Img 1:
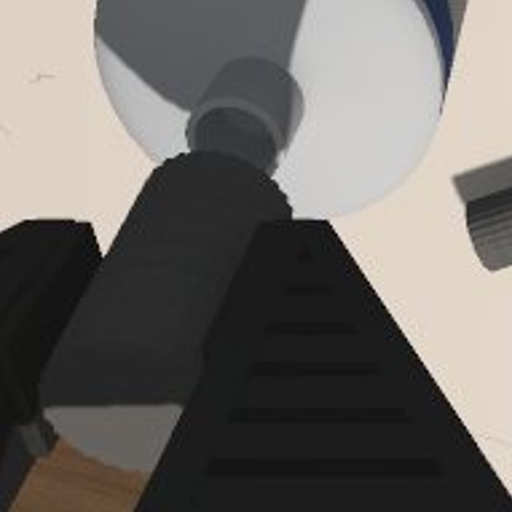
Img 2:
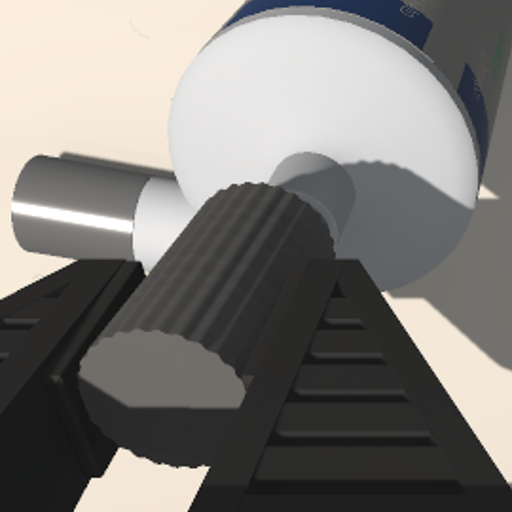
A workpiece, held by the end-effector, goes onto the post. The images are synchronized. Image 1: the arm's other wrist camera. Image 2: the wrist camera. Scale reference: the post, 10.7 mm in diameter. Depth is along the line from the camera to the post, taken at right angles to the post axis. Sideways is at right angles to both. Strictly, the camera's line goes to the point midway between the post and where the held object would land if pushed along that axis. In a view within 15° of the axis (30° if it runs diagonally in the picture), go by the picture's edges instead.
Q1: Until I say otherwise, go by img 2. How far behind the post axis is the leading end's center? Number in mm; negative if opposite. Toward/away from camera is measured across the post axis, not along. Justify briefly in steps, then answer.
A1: Img 2: leading end at (266, 245), post at (293, 230)
Img 1: leading end at (219, 214), post at (235, 143)
Let g be the gap along the axis, d the offset away from img 2's camera, and s the offset to the right in img 2
s ≈ -1.9 mm
In img 2 it looks 2.9 mm out along the axis: 0.56 g + 0.83 d + 0.01 s = 2.9
In img 1 it looks 7.4 mm out along the axis: 0.54 g - 0.84 d + 0.02 s = 7.4
Solving: g = 9.4 mm, d = -2.8 mm
Final answer: -2.8
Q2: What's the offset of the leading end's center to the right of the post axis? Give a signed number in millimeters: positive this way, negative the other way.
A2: -1.9
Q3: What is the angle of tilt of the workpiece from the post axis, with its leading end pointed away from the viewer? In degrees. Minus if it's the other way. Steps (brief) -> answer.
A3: If it were straight, the workpiece would be seen about 35° from end-on
It's seen about 34° from end-on
Its tail end leans 35 - 34 = 1° toward the viewer, so its leading end points away from the viewer
Final answer: 1
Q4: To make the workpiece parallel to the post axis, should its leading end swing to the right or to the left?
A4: Left
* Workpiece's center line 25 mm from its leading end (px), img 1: (150, 376)
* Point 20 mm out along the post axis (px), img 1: (180, 244)
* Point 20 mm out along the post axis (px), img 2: (246, 323)
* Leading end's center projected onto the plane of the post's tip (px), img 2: (287, 205)
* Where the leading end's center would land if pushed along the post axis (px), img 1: (241, 170)
